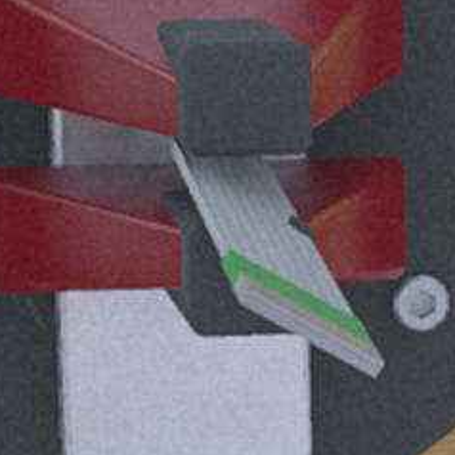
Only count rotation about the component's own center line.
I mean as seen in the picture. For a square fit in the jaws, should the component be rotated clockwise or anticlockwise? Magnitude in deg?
anticlockwise, 31°

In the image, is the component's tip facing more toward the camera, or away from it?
toward

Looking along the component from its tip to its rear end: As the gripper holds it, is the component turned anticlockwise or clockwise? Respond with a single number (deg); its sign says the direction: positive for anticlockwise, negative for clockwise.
-31

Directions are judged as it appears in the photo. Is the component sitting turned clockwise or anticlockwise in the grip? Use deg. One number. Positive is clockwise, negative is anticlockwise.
31
